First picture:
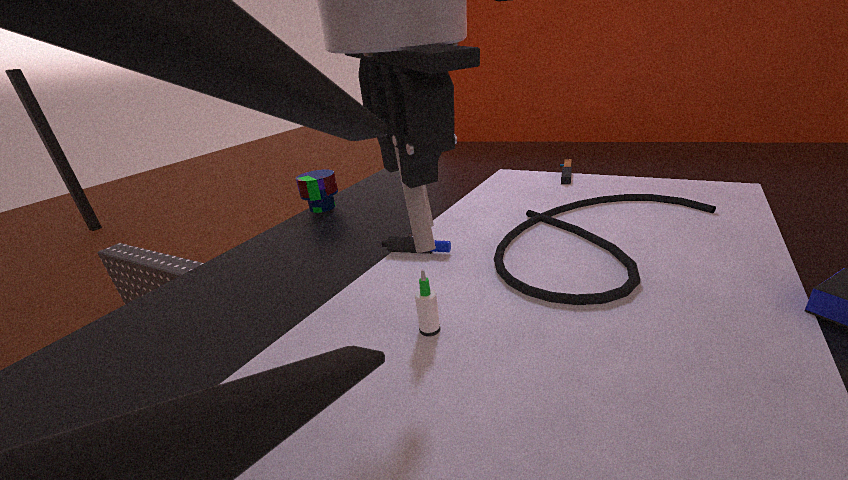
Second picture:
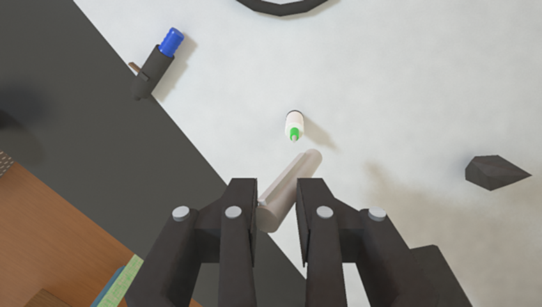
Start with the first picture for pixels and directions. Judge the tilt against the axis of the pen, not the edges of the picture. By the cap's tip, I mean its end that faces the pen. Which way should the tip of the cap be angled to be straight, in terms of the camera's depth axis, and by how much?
Away from the camera, 20°
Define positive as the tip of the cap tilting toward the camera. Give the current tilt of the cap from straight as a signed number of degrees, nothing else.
20
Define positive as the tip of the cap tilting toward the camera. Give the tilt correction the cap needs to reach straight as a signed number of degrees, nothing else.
-20
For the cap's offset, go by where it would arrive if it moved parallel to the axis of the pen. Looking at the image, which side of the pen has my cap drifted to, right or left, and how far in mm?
Right, 3.1 mm
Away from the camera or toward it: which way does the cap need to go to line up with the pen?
away
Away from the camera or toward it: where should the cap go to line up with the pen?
Away from it
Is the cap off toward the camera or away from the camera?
toward the camera
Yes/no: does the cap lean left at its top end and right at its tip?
yes
